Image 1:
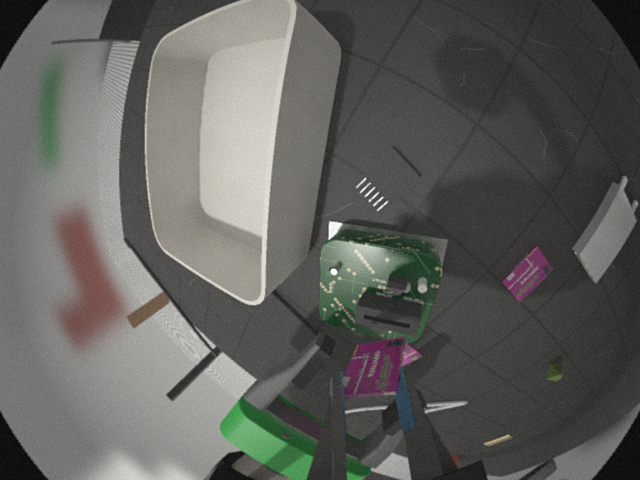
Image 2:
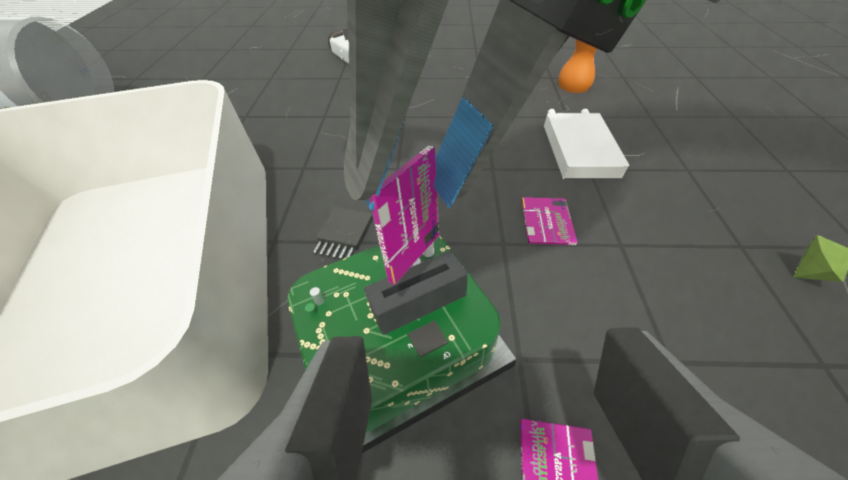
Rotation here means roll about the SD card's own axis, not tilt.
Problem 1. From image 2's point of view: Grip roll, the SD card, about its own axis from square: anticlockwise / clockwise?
anticlockwise

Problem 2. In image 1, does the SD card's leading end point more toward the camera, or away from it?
away

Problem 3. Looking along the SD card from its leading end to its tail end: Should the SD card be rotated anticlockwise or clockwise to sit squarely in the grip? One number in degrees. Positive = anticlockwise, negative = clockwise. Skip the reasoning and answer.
26

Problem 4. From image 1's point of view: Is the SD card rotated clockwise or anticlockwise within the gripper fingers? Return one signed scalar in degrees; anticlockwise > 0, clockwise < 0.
26

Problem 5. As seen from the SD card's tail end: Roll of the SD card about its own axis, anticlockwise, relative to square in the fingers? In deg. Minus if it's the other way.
26
